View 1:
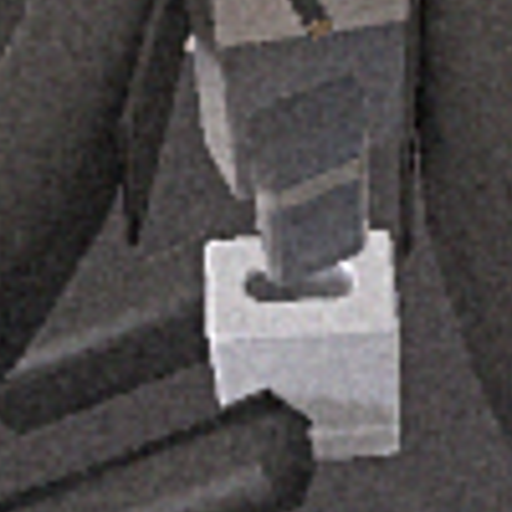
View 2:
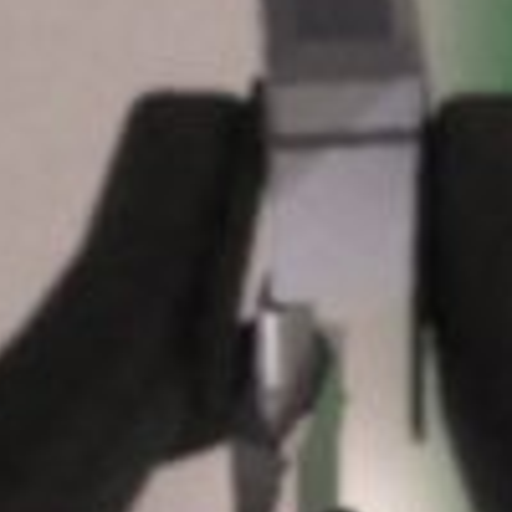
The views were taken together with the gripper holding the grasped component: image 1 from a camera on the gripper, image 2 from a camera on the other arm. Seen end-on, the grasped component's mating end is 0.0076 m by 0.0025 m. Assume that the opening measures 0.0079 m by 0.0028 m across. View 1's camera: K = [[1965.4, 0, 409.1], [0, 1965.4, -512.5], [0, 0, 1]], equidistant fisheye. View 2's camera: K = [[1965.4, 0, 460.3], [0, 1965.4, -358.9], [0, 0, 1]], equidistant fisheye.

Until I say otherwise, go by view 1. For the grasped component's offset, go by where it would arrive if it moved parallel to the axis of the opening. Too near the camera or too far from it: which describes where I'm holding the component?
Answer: Too near the camera.
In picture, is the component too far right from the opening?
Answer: Yes
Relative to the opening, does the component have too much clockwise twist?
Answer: No.
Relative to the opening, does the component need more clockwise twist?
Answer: Yes.
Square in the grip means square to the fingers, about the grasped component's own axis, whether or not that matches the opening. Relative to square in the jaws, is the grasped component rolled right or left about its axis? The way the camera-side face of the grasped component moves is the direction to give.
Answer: right
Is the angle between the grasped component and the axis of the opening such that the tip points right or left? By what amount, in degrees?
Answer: 0.0°
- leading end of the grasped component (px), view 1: (316, 257)
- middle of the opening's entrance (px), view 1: (300, 282)
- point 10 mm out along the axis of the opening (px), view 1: (294, 211)
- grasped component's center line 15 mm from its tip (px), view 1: (308, 138)
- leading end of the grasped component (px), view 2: (285, 270)
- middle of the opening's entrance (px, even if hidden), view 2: (332, 214)
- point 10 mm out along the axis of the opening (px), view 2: (330, 296)
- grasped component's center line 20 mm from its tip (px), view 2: (287, 410)
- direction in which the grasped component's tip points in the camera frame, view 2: [0.06, -0.78, -0.62]
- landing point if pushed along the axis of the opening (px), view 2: (285, 200)
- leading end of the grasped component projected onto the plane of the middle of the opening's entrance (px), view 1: (320, 315)
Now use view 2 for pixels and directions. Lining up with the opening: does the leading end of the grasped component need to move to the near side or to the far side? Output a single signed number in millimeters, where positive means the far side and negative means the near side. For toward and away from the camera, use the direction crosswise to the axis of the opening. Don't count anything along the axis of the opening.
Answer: -1.1
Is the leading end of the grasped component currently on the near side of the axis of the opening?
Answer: no
